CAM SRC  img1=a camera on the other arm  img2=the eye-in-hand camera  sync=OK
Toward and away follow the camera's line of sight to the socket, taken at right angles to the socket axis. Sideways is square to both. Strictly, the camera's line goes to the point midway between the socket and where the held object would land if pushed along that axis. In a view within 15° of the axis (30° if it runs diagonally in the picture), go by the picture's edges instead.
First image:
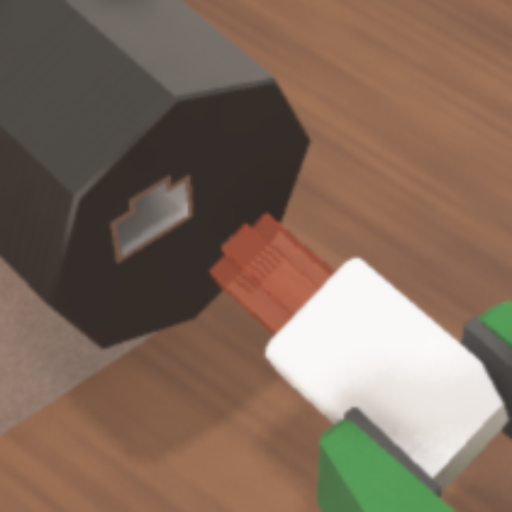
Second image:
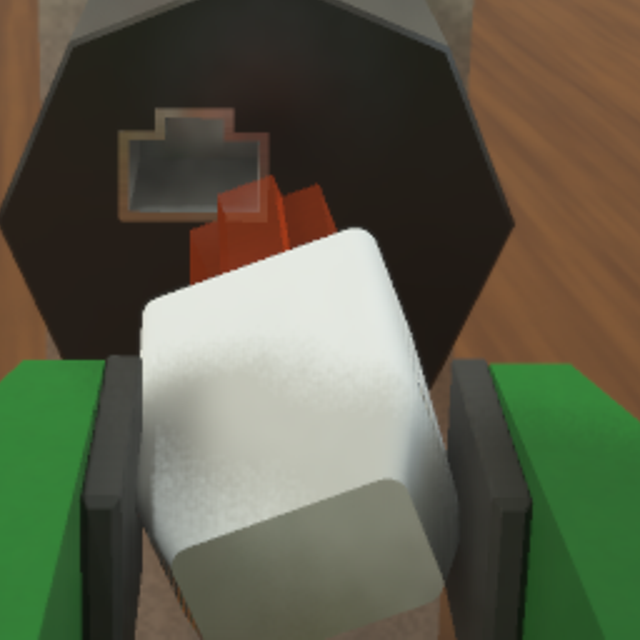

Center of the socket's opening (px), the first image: (153, 219)
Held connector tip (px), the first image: (243, 250)
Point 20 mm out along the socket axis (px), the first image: (244, 304)
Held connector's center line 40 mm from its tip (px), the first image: (448, 431)
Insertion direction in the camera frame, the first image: [-0.69, -0.62, 0.38]
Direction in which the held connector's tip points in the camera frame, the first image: [-0.71, -0.62, 0.32]
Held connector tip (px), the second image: (267, 239)
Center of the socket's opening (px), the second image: (193, 176)
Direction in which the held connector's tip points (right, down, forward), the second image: [-0.07, -0.30, 0.95]
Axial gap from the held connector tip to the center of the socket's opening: 11.8 mm
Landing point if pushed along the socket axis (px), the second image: (265, 190)
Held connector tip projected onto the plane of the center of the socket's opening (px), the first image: (190, 202)
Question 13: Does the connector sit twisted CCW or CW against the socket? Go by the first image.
It sits twisted 21° CCW.
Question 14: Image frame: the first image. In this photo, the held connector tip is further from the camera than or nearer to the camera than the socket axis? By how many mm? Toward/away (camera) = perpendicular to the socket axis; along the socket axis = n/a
Further, 4.1 mm
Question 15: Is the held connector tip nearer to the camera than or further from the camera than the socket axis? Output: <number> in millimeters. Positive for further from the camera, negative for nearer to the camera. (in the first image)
4.1
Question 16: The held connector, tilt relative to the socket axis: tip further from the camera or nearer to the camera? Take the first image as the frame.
Nearer
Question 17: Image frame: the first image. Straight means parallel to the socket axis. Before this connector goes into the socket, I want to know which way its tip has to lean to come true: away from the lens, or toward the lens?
Away from the lens
